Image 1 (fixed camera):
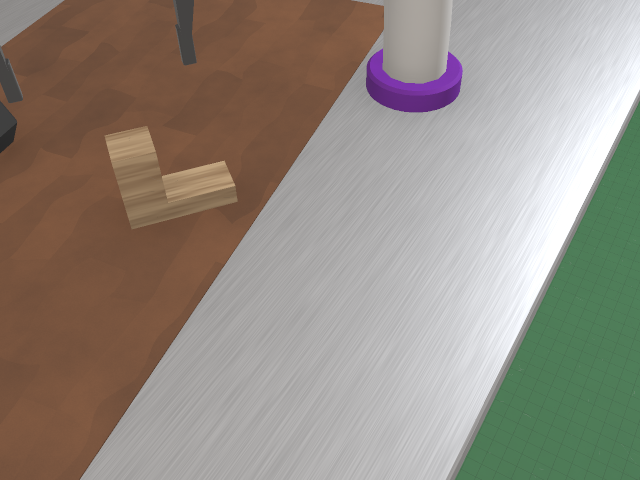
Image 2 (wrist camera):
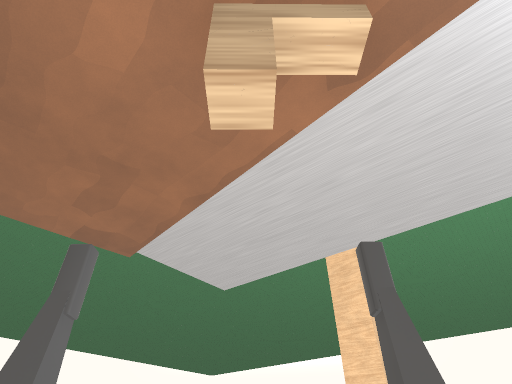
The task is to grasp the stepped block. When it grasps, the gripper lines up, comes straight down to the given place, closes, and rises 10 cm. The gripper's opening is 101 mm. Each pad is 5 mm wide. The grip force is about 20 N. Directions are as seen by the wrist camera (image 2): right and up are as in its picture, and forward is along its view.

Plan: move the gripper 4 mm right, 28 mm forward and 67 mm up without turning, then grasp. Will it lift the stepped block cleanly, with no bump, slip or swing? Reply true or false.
true

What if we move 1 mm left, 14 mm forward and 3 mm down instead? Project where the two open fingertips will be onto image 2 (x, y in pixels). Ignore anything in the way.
(111, 250) and (345, 248)

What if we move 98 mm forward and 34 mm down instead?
(166, 271) and (312, 270)
